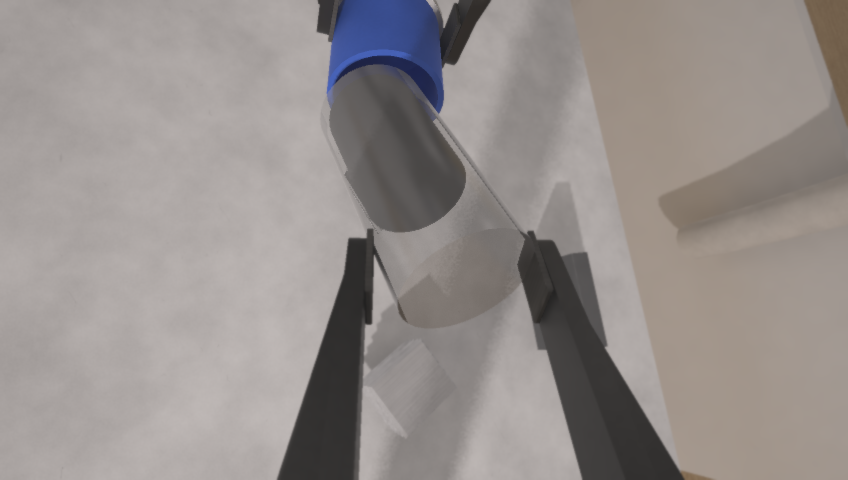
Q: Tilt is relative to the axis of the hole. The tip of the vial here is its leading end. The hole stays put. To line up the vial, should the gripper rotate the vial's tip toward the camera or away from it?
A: Rotate the tip 14° toward the camera.
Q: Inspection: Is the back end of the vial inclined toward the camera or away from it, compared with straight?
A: The back end is inclined 14° toward the camera.
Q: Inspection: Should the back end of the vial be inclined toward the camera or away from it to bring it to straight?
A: The back end should be inclined 14° away from the camera.
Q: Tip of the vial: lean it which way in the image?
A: Right
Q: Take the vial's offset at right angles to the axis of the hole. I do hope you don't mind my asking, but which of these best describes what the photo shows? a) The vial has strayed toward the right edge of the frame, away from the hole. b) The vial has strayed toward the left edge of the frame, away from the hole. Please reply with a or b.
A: b
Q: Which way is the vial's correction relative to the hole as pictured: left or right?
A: Right
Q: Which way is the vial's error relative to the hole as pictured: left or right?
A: Left
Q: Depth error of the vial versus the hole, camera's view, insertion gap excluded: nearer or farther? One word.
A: nearer
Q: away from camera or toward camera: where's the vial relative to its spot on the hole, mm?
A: toward camera, 1.8 mm
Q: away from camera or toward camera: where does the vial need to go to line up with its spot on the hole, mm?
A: away from camera, 1.8 mm
